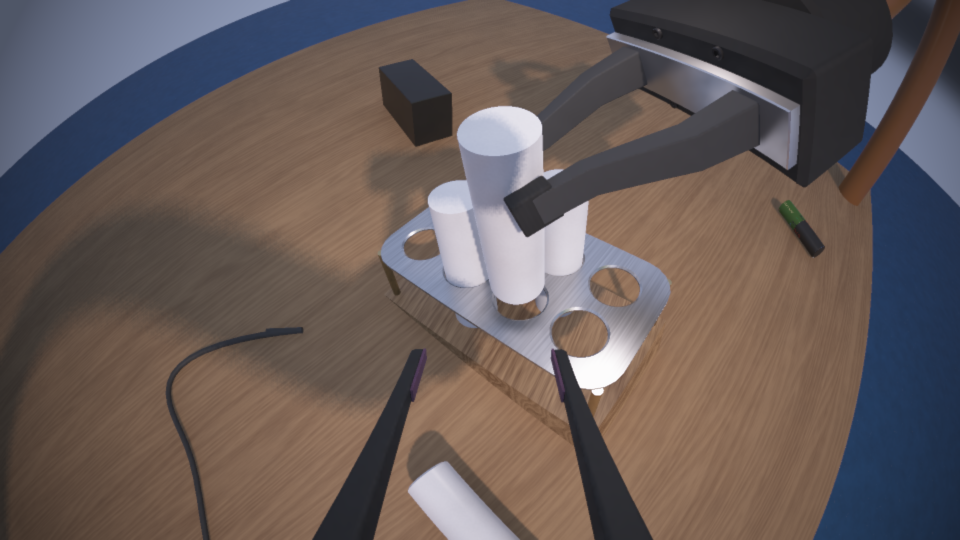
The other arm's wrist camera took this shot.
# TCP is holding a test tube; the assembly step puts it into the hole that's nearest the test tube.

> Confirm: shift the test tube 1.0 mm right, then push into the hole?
Not yet. Swing the test tube's tail end 9.4 deg to the far side, pivoting on its tip. Then make that move, and push it straight in.

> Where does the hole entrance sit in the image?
[520, 297]

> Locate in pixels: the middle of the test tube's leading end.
[517, 281]

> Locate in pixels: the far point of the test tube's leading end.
[516, 261]

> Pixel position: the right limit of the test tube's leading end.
[541, 279]

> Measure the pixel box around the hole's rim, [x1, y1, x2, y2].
[493, 277, 546, 319]

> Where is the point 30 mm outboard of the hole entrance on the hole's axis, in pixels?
[518, 255]

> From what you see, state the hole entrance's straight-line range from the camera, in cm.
19.9 cm

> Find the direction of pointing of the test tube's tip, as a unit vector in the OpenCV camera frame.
[0.11, 0.55, 0.83]

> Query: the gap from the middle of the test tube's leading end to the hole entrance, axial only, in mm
12.8 mm

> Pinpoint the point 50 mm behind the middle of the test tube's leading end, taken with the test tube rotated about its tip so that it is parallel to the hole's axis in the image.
[512, 196]

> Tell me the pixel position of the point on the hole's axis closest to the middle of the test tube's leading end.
[519, 280]

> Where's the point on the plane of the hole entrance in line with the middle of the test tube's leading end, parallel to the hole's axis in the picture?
[518, 298]
